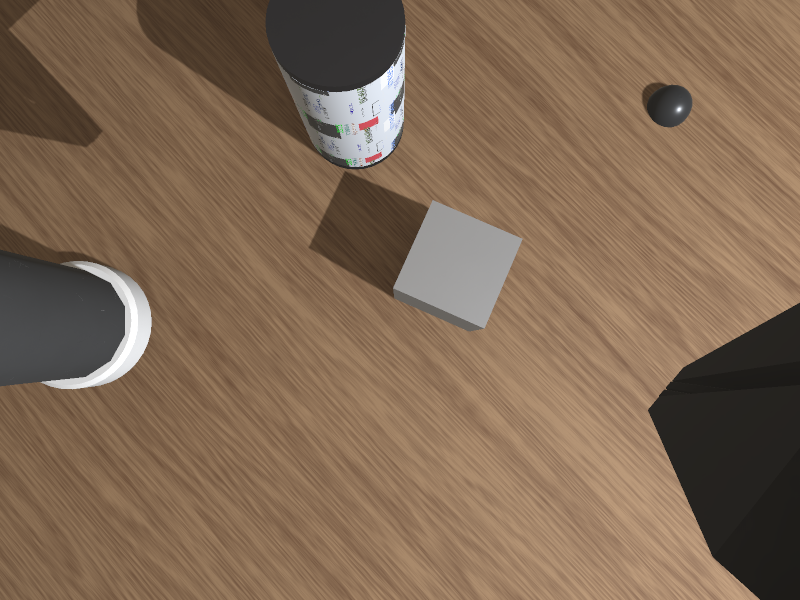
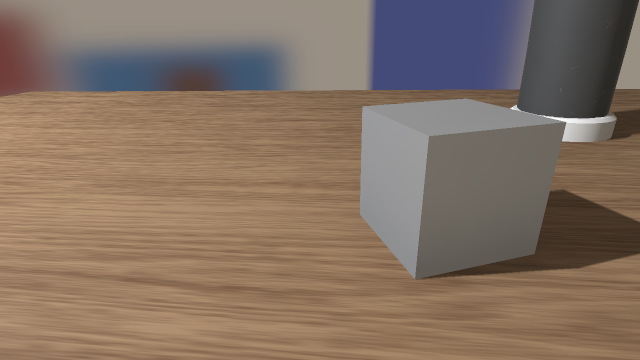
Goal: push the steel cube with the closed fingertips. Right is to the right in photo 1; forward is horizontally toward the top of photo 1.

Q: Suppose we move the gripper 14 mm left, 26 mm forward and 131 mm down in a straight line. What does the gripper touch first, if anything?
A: Nothing
